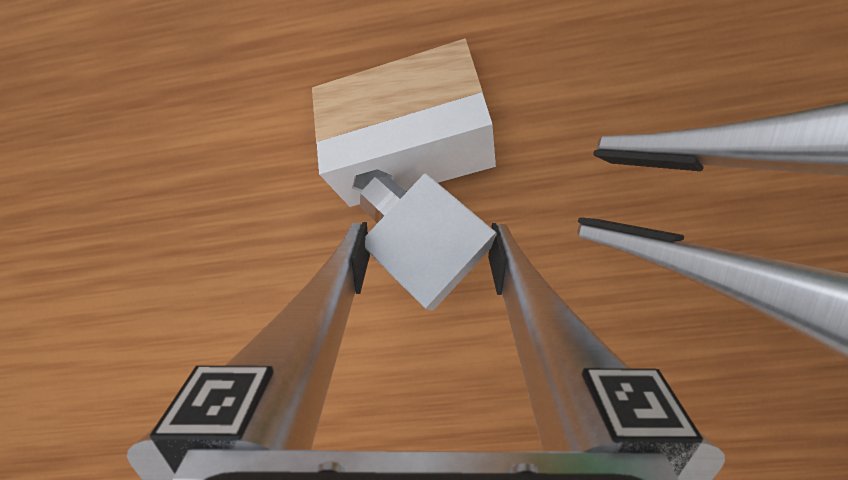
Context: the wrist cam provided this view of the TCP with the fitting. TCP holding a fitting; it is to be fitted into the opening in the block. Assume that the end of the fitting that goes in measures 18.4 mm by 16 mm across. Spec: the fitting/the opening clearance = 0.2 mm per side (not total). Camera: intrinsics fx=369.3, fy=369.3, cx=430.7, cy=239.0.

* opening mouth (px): (373, 182)
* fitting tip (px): (373, 191)
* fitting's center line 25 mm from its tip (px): (412, 226)
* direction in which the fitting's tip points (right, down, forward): [-0.70, -0.64, 0.30]
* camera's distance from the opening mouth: 17.2 cm
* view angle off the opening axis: 57°
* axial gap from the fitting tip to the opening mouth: 6 mm
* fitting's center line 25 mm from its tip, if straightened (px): (381, 242)
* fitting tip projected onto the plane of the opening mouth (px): (371, 179)
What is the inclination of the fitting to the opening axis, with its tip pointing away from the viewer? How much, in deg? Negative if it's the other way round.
4
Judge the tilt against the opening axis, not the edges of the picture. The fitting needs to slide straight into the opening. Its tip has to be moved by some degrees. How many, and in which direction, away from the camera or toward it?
4 degrees, toward the camera.
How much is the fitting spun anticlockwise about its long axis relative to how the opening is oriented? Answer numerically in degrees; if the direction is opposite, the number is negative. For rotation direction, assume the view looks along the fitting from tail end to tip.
3
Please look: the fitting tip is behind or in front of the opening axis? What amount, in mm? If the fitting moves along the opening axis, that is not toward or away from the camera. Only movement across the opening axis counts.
3 mm in front
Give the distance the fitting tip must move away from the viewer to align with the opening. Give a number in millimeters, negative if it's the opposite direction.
3
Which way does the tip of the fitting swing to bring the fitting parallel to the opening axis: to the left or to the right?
right
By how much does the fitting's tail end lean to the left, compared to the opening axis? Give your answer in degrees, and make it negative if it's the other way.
-34
